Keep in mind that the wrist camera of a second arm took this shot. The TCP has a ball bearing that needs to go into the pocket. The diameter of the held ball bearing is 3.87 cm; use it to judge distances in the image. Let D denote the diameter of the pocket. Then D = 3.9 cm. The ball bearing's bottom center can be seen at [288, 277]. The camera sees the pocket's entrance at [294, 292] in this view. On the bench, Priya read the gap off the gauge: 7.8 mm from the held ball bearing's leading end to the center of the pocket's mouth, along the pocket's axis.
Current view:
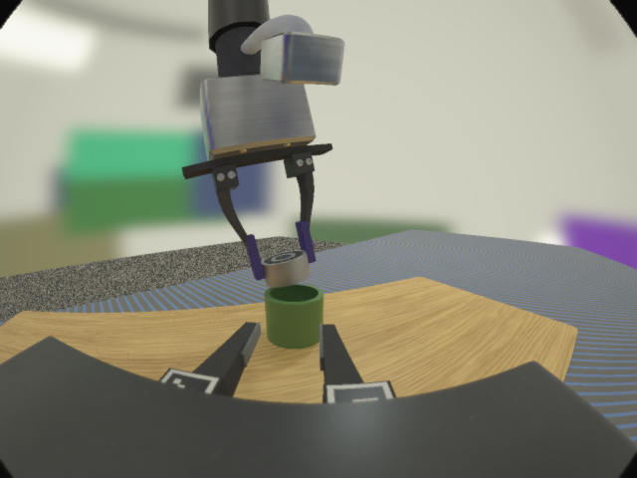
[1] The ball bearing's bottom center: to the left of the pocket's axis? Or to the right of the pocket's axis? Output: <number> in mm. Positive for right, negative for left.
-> -4.4

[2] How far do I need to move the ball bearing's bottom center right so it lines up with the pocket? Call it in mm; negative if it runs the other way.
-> 4.4

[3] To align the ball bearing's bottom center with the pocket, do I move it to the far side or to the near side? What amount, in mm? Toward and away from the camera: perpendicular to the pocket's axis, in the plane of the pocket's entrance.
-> Unclear from this view: somewhere between 22.0 mm to the near side and 12.0 mm to the near side. I'd look again from closer, or from another side.

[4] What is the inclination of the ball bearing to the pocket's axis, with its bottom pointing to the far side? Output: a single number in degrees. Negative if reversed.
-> 2

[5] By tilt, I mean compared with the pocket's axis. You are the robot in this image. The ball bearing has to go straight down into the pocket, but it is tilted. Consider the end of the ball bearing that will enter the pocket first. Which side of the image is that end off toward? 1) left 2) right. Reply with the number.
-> 2

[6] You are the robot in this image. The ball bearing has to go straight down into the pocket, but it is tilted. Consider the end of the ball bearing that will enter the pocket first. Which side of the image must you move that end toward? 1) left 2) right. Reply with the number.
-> 1
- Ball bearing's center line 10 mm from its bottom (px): [285, 266]
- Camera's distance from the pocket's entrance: 18.9 cm
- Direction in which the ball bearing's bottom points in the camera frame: [0.20, 0.96, 0.20]
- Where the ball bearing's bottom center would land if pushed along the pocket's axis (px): [288, 286]
